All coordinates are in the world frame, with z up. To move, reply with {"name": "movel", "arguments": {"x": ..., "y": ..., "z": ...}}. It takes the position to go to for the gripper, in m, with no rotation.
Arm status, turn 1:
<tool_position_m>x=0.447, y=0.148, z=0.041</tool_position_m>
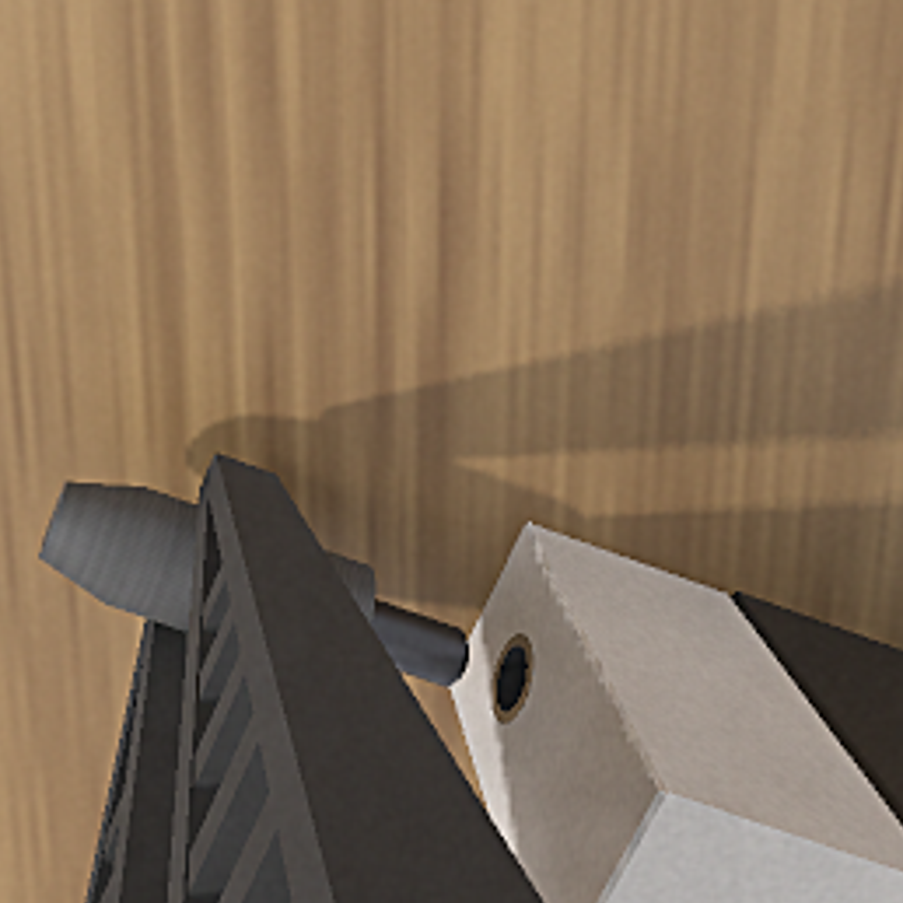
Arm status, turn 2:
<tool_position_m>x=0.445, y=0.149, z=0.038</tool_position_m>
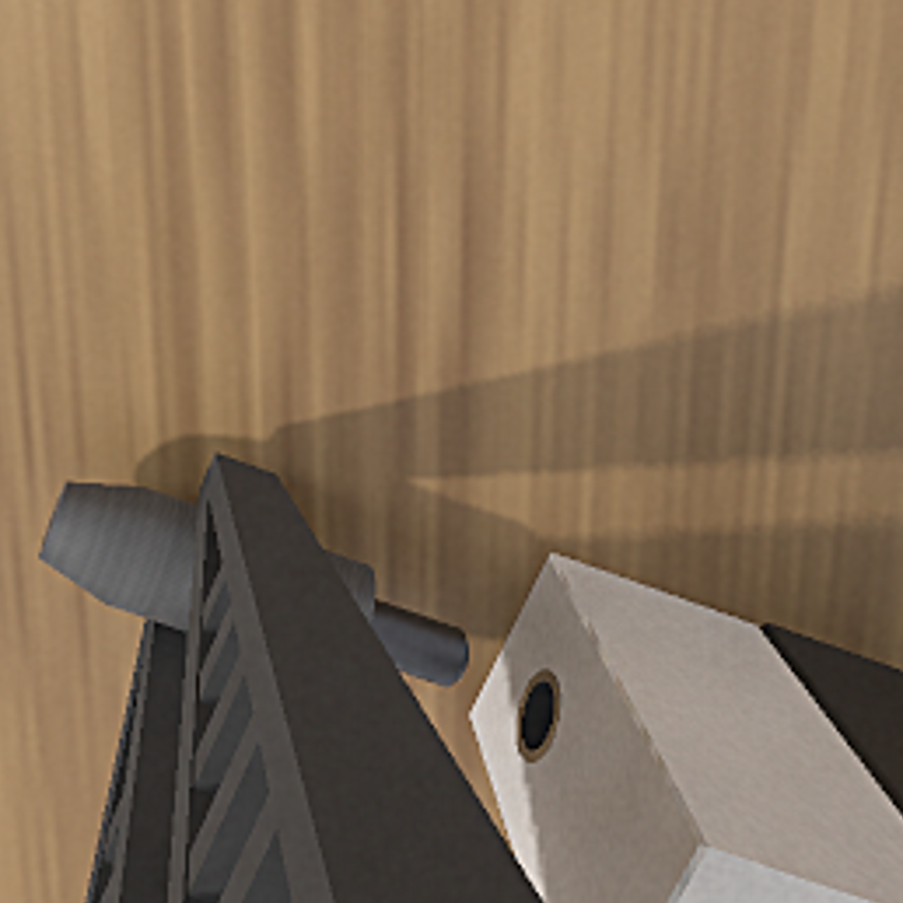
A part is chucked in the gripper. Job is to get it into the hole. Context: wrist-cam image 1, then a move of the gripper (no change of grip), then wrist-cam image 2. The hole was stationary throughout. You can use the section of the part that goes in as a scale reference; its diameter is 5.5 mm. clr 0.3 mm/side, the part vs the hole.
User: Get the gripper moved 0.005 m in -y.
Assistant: {"name": "movel", "arguments": {"x": 0.445, "y": 0.144, "z": 0.038}}
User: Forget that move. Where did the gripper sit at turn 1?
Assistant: x=0.447, y=0.148, z=0.041
